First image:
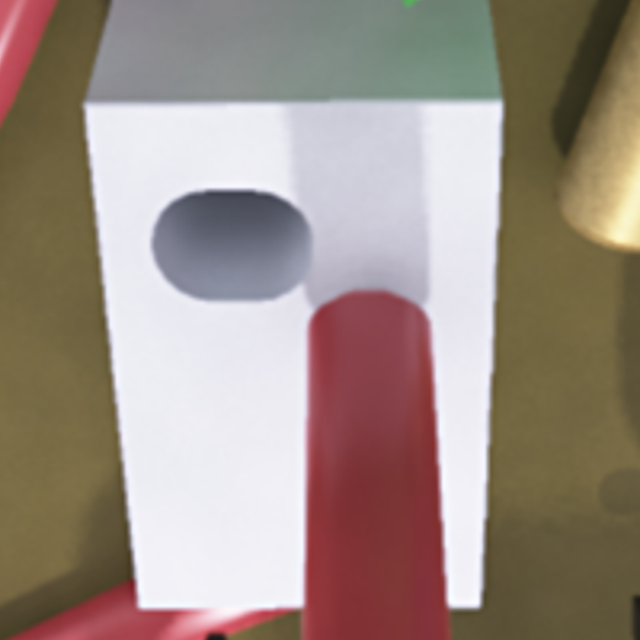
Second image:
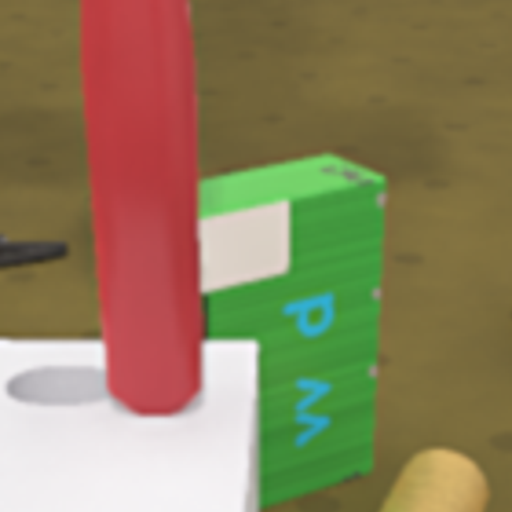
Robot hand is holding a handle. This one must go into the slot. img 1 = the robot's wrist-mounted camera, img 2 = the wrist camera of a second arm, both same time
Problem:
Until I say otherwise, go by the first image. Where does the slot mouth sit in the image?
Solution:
x=232, y=247

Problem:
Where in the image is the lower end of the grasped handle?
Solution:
x=368, y=310

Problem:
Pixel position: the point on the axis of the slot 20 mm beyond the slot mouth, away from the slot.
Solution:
x=223, y=335

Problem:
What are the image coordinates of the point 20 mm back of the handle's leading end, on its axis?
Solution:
x=371, y=424

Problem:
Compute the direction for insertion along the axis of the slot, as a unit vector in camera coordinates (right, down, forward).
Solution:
[-0.01, -0.65, 0.76]

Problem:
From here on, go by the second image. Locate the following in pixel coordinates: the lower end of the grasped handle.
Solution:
x=156, y=404

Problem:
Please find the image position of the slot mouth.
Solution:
x=63, y=384

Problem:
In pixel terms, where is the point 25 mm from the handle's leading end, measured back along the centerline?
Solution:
x=148, y=262

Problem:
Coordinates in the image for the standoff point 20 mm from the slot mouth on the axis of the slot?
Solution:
x=54, y=267

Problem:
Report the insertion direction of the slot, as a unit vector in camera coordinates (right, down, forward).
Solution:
[0.03, 0.87, 0.50]

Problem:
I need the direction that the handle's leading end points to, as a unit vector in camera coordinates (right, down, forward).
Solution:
[0.03, 0.78, 0.63]

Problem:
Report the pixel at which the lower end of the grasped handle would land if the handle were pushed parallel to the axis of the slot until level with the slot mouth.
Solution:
x=156, y=408

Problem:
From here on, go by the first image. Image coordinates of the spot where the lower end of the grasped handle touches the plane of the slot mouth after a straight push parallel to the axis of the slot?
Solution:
x=368, y=308

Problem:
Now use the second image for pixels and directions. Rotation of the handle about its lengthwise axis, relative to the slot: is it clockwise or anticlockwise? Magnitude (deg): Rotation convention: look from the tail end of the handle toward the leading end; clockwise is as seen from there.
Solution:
0°

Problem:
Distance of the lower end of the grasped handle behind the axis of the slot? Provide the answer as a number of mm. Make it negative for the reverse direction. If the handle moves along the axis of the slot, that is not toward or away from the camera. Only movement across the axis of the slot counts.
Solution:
-10.4

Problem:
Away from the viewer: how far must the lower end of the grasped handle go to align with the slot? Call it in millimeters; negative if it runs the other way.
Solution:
10.4

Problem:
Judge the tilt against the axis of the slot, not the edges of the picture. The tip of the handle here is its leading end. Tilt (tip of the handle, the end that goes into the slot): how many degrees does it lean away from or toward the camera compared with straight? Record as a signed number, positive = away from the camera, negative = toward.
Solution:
9°

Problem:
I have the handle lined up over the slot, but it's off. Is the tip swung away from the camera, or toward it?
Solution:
Away from the camera.

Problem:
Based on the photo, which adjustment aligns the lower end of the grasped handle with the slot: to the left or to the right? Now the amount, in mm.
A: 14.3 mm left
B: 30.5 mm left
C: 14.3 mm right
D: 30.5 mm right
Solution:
A

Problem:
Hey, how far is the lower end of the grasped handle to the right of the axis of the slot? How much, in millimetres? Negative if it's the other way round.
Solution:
14.3

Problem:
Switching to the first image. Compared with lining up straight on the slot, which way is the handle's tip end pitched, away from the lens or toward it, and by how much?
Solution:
Toward the lens, 9°

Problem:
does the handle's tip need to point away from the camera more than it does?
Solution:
yes
